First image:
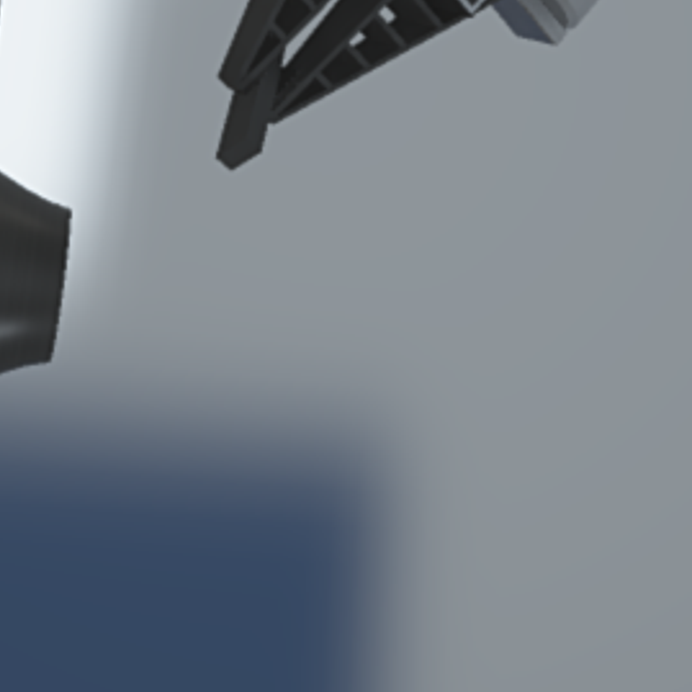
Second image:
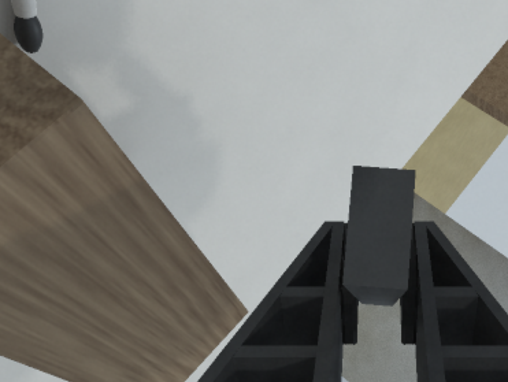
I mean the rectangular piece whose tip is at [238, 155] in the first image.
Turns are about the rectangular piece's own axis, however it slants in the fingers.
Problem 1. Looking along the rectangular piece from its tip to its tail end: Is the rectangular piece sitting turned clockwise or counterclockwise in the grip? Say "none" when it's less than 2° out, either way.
Counterclockwise

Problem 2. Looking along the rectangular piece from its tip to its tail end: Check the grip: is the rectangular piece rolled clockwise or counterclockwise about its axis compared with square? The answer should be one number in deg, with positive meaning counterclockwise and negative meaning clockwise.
4

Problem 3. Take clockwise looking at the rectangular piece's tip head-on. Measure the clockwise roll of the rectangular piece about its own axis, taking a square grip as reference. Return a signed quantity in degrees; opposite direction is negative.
-4
